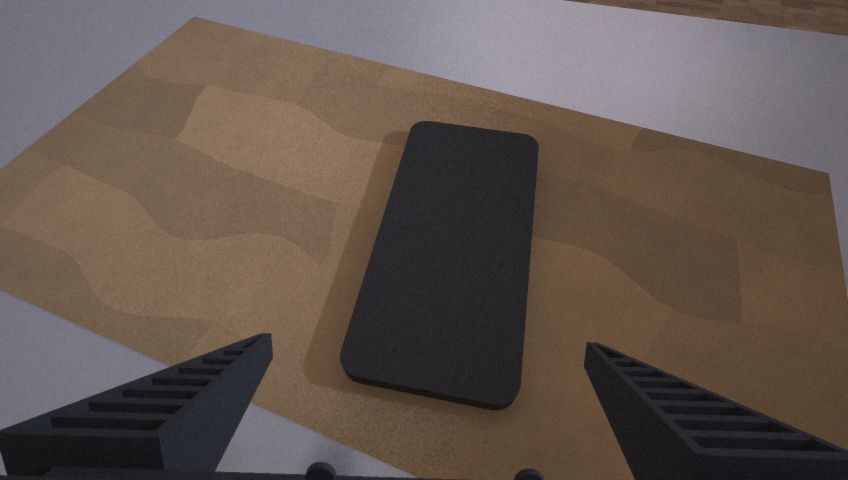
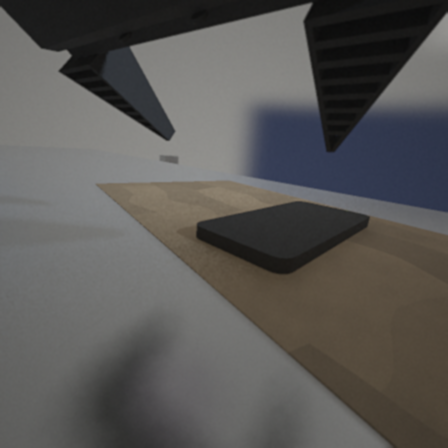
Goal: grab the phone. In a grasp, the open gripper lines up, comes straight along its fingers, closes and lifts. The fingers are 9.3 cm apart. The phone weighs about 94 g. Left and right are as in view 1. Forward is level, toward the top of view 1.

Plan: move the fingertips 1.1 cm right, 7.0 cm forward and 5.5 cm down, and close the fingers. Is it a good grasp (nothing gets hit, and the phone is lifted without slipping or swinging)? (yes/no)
no
